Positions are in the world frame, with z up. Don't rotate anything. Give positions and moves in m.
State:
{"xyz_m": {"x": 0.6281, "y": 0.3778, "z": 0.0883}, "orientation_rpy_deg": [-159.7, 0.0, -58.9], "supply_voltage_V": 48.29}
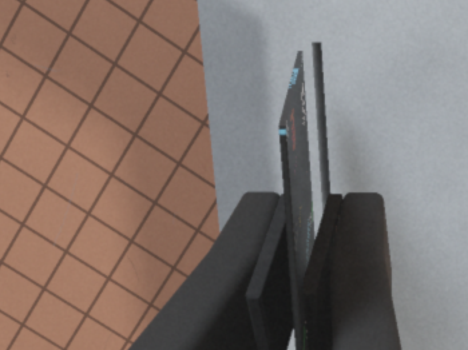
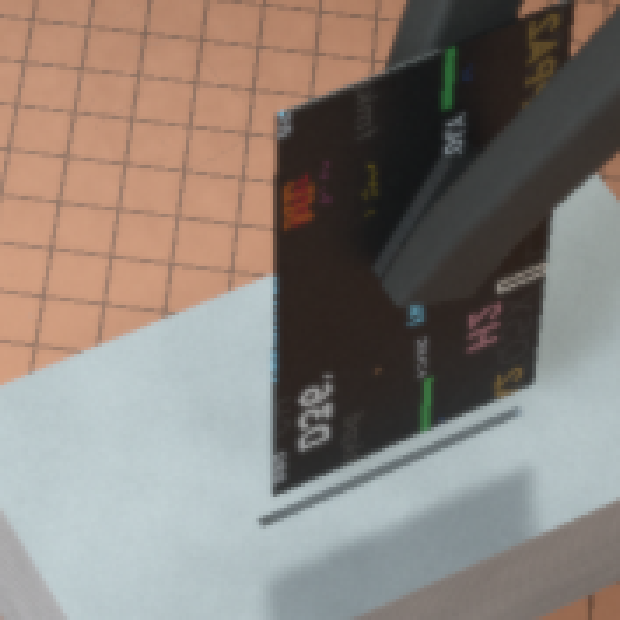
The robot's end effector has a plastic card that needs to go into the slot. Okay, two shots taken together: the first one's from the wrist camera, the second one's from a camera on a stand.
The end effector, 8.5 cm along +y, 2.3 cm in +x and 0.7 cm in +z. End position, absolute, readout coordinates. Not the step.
{"x": 0.6511, "y": 0.4628, "z": 0.0953}

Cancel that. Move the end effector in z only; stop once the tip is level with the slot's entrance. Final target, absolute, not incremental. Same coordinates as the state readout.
{"x": 0.6281, "y": 0.3778, "z": 0.0782}

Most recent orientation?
[-159.7, 0.0, -58.9]
